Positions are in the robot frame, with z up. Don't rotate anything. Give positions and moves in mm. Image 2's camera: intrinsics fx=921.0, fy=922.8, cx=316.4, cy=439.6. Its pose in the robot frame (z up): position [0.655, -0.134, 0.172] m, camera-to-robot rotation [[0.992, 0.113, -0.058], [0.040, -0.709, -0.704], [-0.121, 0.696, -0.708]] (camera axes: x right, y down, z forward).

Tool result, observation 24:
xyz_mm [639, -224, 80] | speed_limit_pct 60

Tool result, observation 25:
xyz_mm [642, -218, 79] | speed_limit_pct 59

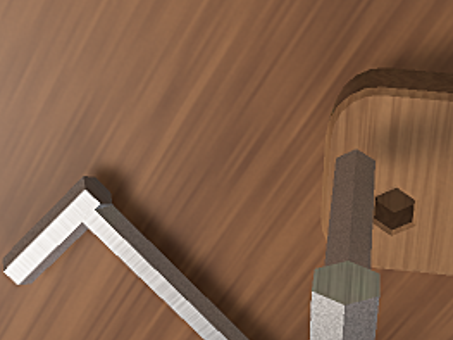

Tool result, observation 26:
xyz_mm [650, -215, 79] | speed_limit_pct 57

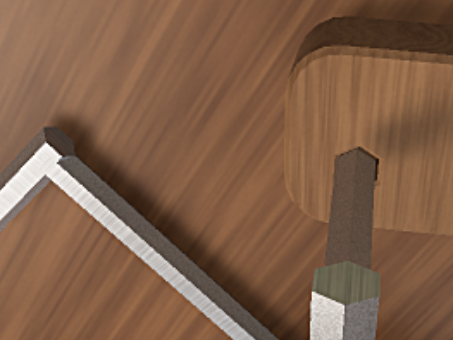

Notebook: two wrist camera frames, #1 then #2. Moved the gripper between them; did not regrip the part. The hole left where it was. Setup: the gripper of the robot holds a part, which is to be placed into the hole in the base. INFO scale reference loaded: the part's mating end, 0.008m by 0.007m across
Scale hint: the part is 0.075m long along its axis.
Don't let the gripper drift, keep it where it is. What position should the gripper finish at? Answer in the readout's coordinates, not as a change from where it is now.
[650, -215, 79]

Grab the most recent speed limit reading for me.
57%

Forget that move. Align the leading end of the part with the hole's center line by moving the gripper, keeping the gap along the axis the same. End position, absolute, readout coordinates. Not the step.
[650, -219, 79]

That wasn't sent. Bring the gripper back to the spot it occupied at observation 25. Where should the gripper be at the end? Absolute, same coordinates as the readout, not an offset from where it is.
[642, -218, 79]
